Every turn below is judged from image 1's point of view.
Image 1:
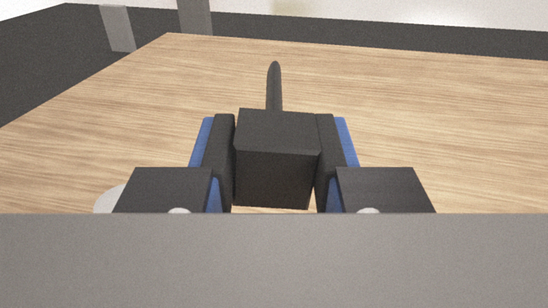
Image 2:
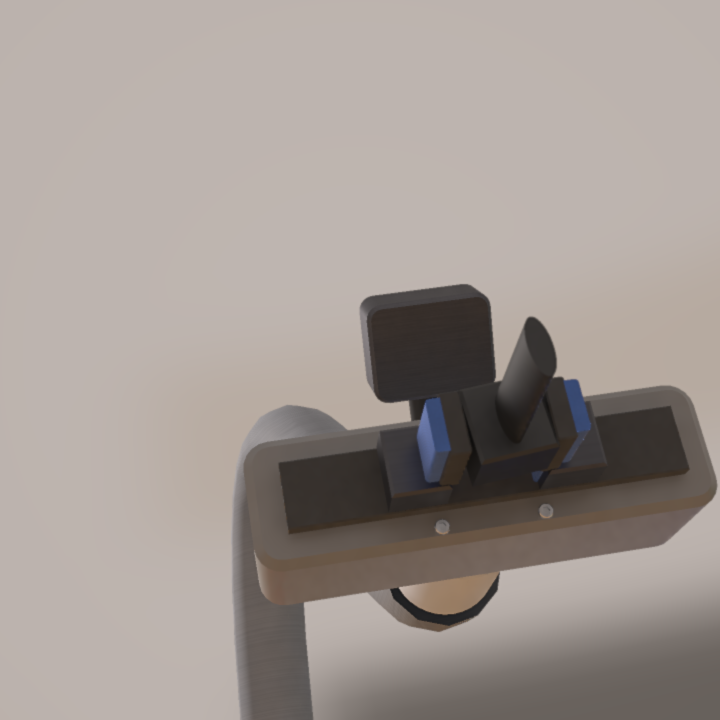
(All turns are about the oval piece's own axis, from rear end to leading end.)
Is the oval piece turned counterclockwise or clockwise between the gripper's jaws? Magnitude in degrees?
5° clockwise
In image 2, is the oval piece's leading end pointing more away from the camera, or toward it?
Toward
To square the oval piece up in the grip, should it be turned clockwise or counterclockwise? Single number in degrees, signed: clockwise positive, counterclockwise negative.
-5
